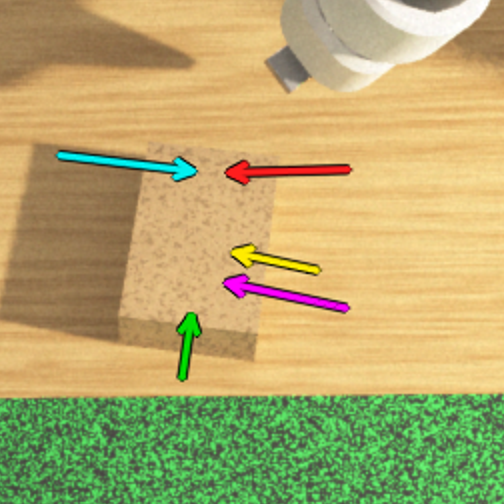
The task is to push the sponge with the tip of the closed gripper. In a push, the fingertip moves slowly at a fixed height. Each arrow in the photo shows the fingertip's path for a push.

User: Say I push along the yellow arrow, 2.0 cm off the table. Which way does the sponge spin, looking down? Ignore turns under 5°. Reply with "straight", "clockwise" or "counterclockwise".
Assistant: straight
